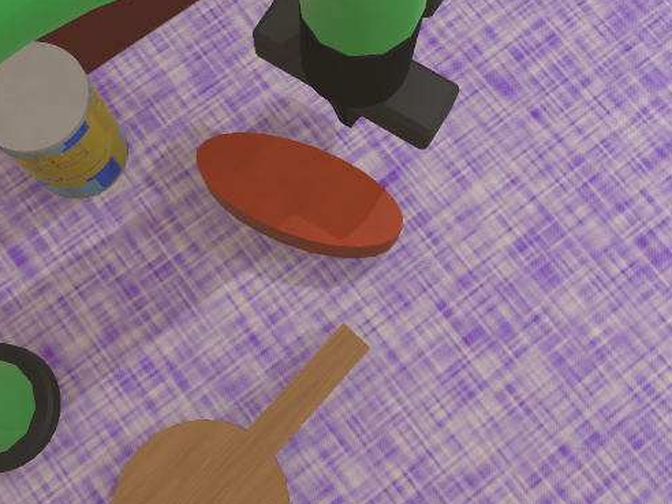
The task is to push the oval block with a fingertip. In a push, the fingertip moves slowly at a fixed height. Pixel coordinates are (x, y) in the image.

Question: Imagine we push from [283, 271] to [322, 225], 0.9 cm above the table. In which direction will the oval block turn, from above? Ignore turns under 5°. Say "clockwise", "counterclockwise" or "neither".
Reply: counterclockwise
